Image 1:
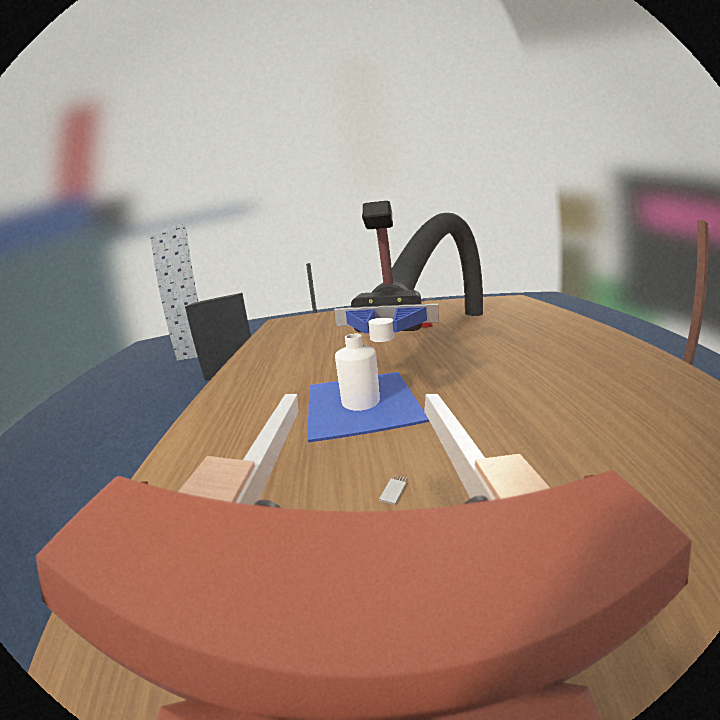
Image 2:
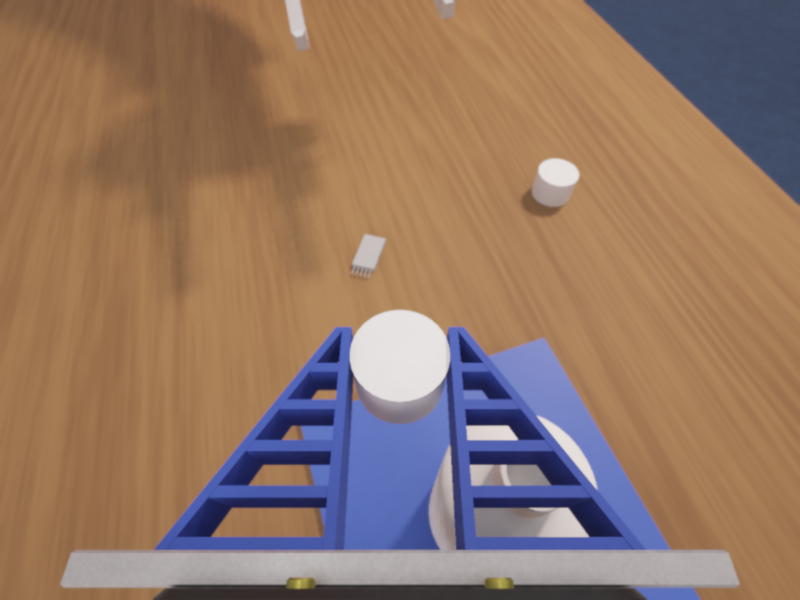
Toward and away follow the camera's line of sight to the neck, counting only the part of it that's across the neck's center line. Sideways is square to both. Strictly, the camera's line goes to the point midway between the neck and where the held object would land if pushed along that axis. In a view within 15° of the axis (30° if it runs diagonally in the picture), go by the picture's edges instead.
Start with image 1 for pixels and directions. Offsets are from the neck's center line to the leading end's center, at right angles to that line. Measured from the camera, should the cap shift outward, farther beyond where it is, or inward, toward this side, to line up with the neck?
Outward
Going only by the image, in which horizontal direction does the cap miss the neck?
Rightward
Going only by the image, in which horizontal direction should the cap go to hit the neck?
Leftward
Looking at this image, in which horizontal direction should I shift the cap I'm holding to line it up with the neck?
To the left.
